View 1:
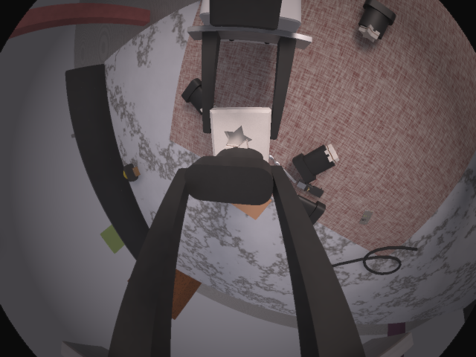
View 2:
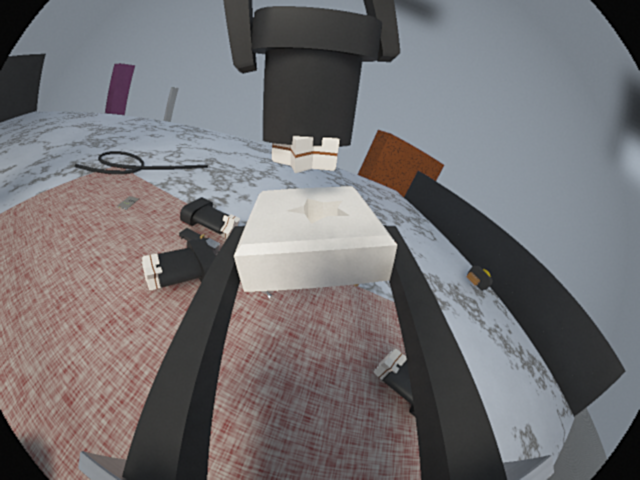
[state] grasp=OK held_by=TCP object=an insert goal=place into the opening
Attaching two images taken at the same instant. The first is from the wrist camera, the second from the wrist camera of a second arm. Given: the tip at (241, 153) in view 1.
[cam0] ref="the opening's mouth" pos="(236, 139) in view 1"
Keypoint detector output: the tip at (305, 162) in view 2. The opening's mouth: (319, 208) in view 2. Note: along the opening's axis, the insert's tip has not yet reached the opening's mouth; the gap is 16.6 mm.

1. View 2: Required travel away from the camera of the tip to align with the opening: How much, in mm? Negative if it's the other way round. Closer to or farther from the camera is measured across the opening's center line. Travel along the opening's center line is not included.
-4.9
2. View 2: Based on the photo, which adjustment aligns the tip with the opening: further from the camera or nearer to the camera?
nearer
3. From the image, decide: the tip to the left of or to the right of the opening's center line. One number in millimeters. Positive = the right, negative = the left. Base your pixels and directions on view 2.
-4.6
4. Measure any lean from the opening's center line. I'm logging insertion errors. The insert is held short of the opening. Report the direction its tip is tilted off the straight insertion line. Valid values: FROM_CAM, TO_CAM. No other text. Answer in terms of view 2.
FROM_CAM
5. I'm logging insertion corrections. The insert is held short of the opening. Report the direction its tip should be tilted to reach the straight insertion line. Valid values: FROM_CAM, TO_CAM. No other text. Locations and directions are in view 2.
TO_CAM
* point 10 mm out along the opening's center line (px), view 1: (236, 143)
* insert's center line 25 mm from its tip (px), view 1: (236, 164)
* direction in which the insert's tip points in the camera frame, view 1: [0.14, -0.39, 0.91]
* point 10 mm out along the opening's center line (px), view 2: (318, 182)
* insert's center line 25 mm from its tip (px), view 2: (310, 93)
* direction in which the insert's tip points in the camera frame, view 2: [-0.09, 0.78, 0.62]
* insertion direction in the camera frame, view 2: [0.01, 0.86, 0.51]
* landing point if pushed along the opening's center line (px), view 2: (307, 204)
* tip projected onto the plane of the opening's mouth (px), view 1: (242, 145)
